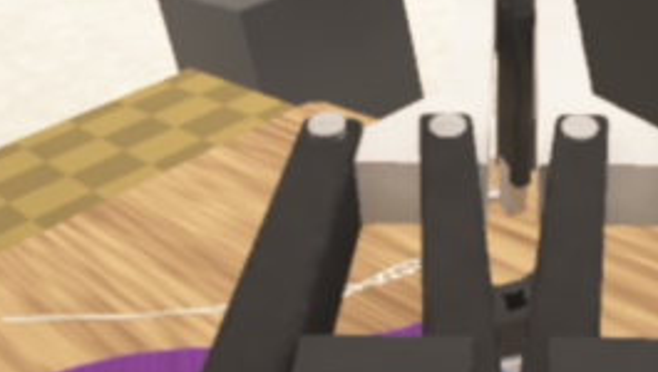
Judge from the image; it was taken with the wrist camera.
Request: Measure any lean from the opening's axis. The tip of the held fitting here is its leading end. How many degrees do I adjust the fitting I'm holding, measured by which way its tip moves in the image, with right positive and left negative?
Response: 2°

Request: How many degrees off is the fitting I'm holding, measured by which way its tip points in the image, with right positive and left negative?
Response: -2°
